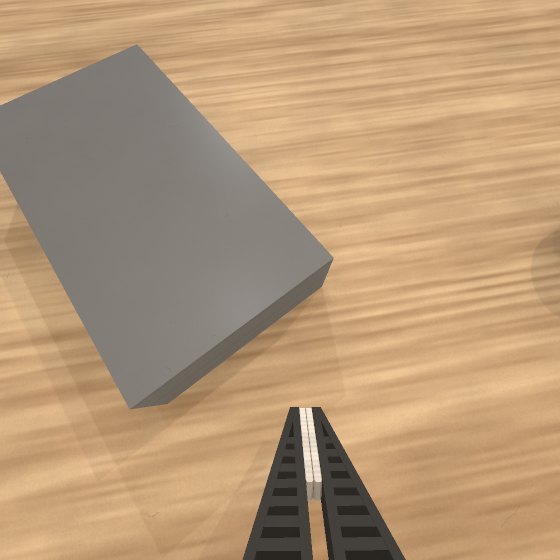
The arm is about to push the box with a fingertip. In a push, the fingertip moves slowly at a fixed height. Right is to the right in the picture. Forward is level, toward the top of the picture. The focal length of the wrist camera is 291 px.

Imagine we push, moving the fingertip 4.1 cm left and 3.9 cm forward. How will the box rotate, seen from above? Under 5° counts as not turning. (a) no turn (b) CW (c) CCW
a

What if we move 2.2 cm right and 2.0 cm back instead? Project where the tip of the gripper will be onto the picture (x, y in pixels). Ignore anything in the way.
(363, 472)

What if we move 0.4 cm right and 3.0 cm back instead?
(319, 504)
